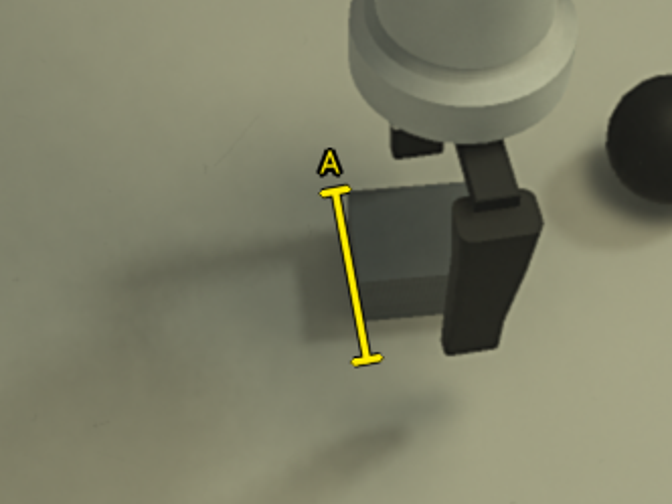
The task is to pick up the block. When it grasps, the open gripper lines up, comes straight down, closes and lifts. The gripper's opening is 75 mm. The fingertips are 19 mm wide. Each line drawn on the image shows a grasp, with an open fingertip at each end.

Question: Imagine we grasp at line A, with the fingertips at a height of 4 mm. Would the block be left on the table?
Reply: No
